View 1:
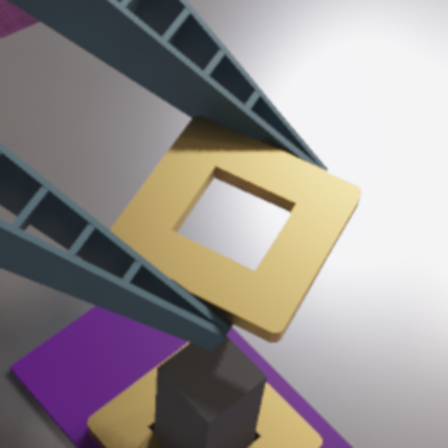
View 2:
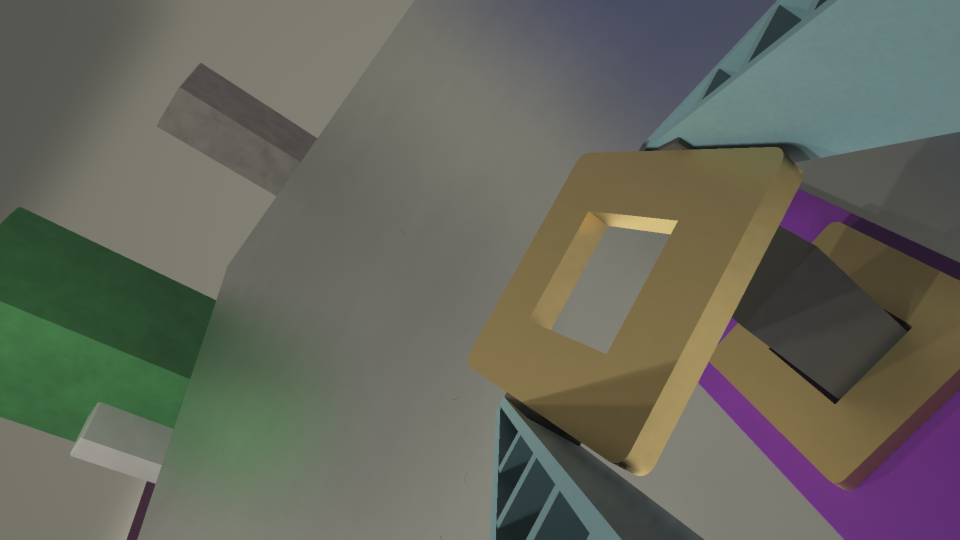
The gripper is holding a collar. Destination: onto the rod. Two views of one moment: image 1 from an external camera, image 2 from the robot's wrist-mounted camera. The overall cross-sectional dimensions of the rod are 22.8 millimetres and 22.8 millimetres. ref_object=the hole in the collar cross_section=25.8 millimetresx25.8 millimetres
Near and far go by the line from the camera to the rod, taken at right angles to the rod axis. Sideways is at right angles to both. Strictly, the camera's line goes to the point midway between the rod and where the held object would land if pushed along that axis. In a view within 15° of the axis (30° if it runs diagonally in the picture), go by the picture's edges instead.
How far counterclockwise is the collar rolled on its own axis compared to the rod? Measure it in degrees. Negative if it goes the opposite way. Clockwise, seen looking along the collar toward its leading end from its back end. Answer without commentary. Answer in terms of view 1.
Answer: 20
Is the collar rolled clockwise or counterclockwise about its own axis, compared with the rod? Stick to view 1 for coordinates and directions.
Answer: counterclockwise
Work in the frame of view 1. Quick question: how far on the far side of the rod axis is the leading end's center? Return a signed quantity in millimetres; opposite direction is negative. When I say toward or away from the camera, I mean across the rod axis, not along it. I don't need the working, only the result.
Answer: 26
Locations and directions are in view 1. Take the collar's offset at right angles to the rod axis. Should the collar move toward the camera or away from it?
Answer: toward
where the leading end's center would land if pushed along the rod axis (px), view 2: [730, 367]
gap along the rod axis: 37 mm
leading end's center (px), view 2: [617, 289]
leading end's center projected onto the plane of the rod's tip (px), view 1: [224, 297]
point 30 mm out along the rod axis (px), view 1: [218, 320]
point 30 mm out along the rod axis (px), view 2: [666, 197]
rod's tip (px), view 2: [747, 265]
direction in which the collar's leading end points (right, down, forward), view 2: [0.76, 0.48, 0.45]
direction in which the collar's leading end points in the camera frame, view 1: [-0.02, 0.62, 0.78]
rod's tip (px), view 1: [212, 372]
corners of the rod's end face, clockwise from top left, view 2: [750, 209], [817, 246], [742, 326], [687, 280]
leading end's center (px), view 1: [233, 228]
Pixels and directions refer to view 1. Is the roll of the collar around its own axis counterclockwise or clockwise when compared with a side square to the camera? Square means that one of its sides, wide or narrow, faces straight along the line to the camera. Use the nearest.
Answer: clockwise
